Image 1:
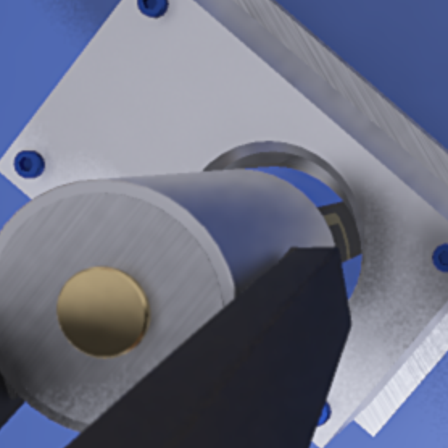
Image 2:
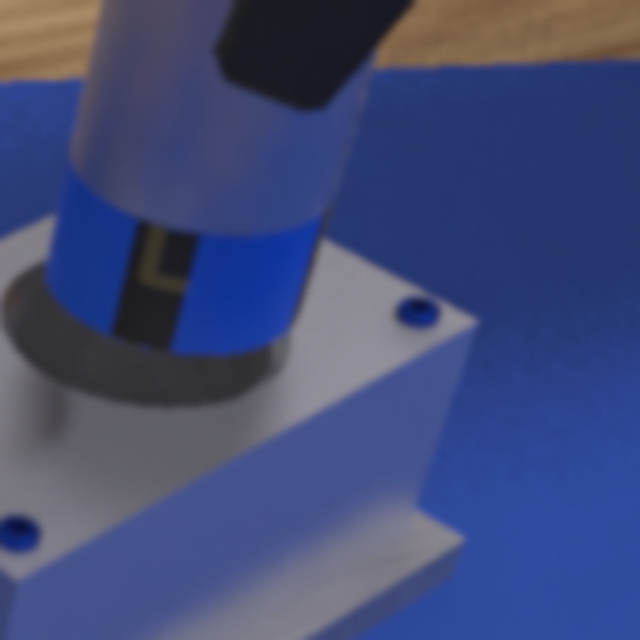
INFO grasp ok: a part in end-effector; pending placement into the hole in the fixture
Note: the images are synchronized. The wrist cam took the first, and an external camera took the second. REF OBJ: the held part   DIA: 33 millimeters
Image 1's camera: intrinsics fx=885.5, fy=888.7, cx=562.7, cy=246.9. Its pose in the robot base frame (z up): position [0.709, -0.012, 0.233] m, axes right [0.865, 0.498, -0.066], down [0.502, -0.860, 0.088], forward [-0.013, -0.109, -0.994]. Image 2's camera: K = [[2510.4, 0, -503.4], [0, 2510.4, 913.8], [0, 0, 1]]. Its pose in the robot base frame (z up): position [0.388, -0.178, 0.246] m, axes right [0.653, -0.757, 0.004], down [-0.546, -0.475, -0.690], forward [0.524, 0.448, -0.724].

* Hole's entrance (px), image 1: x=270, y=236
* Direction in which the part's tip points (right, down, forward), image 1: [0.03, -0.12, 0.99]
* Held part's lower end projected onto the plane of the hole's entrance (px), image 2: x=165, y=314
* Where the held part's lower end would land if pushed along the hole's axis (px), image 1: x=285, y=250
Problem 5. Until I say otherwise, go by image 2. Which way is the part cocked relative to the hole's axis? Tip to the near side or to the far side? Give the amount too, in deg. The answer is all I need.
2° to the near side
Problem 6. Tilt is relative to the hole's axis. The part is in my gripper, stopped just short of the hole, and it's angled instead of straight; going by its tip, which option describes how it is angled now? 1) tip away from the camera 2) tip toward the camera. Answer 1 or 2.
2
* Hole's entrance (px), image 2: x=144, y=324
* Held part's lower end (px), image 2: x=171, y=287
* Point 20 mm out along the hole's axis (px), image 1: x=226, y=245
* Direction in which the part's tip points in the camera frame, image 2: [-0.04, 0.71, 0.70]
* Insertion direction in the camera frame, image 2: [0.00, 0.69, 0.72]
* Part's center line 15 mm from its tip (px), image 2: x=198, y=181
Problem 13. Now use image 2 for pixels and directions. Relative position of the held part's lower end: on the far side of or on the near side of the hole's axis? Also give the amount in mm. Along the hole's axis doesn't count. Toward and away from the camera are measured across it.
3.2 mm to the far side
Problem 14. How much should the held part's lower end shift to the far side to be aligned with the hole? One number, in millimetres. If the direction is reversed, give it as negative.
-3.2
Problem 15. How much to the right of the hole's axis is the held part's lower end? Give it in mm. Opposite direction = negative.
2.4
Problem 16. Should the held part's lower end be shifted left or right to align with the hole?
Left
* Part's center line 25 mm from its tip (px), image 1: x=224, y=270
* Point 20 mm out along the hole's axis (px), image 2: x=175, y=185
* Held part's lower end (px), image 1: x=277, y=252
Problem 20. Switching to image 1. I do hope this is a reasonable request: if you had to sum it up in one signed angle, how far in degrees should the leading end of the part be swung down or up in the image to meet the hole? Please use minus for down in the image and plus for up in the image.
-2°
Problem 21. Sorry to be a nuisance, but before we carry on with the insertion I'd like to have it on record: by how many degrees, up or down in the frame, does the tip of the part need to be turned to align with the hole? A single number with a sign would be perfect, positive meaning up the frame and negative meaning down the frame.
-2°
